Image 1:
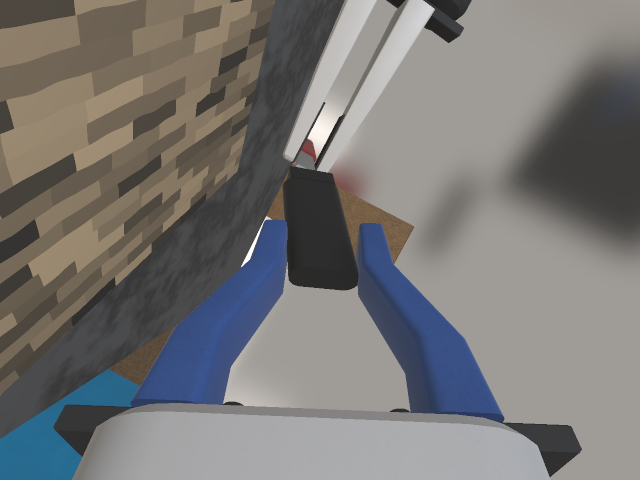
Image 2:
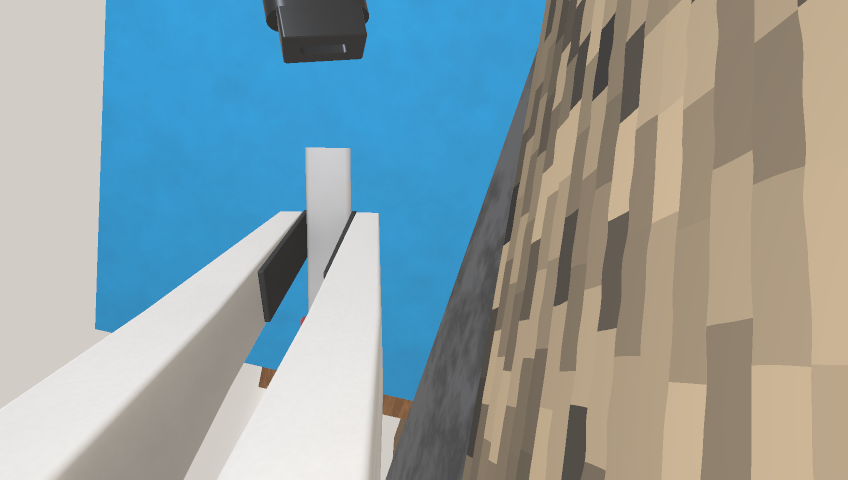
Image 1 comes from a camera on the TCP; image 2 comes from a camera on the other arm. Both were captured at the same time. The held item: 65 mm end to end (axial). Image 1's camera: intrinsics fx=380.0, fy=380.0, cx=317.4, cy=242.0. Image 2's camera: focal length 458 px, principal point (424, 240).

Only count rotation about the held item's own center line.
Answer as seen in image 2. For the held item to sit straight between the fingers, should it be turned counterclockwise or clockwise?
Clockwise

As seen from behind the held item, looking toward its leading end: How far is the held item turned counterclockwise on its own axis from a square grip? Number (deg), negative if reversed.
-14
